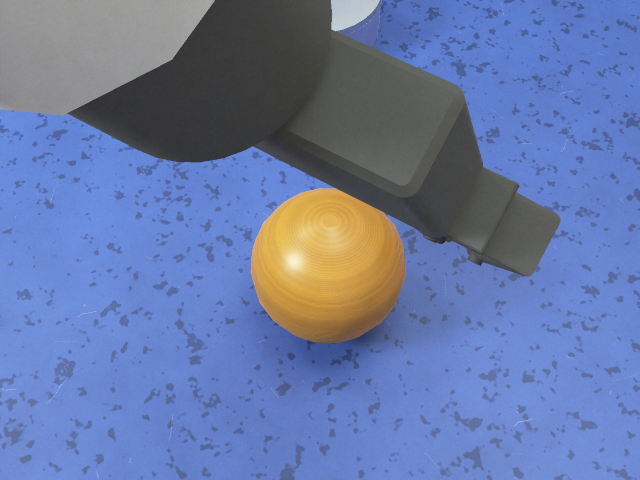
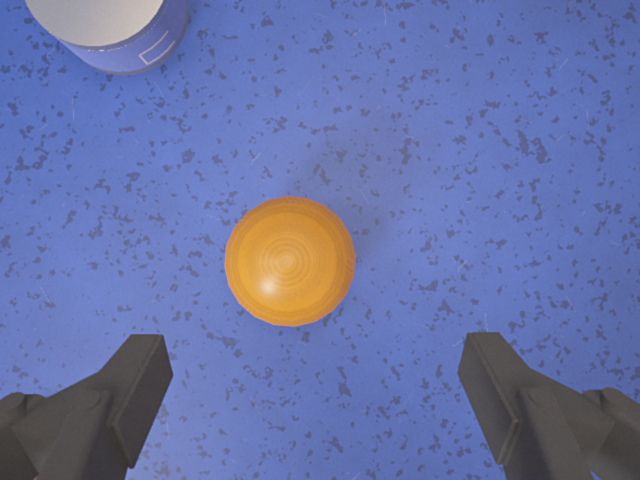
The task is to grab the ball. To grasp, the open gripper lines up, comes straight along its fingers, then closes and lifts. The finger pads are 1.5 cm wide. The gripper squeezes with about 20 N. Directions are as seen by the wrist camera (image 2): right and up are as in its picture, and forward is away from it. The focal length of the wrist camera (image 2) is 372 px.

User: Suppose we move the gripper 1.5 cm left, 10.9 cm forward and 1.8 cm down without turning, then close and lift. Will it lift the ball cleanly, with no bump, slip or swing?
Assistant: No.

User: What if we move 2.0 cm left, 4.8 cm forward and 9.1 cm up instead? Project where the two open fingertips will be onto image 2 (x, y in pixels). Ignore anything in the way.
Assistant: [167, 88] and [364, 88]

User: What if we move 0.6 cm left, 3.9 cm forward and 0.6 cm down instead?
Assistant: [196, 339] and [406, 337]

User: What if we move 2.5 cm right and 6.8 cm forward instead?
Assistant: [287, 308] and [460, 307]

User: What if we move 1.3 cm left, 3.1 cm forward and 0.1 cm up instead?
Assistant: [168, 325] and [390, 324]

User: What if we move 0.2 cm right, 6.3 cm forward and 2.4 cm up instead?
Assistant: [232, 255] and [411, 254]

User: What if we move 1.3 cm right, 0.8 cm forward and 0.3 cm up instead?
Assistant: [224, 337] and [496, 335]

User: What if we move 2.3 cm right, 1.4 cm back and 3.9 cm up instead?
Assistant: [243, 202] and [582, 201]

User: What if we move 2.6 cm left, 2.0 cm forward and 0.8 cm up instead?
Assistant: [112, 310] and [356, 309]
